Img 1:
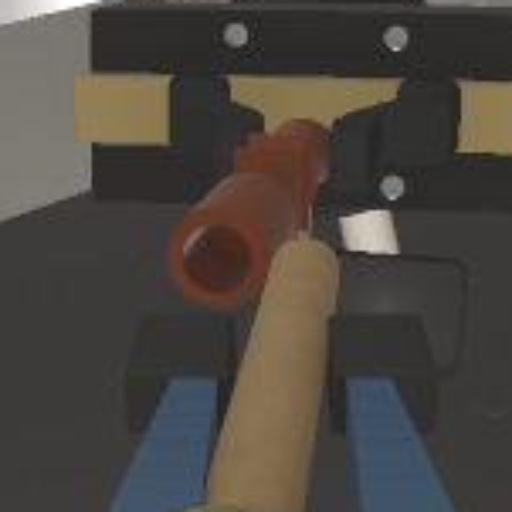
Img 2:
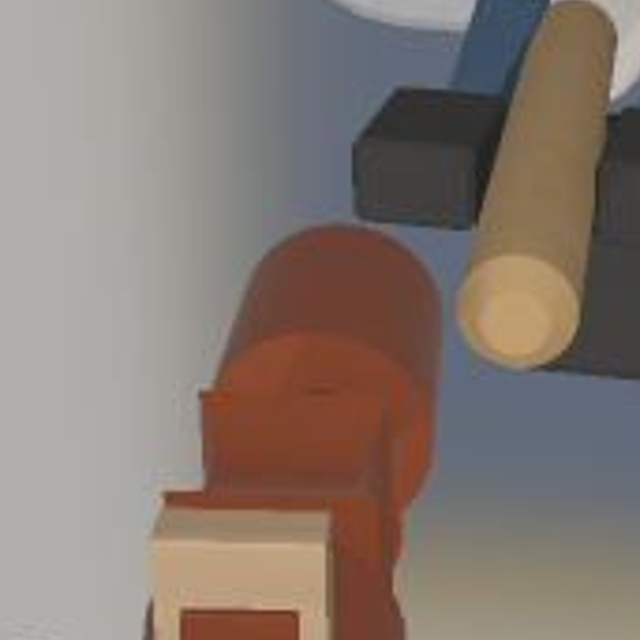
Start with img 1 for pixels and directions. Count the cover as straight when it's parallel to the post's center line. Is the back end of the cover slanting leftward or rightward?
It slants rightward.
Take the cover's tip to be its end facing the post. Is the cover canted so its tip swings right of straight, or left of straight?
Left
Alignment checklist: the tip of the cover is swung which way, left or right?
left
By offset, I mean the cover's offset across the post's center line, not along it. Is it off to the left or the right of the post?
left
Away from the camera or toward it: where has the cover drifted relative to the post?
Away from it
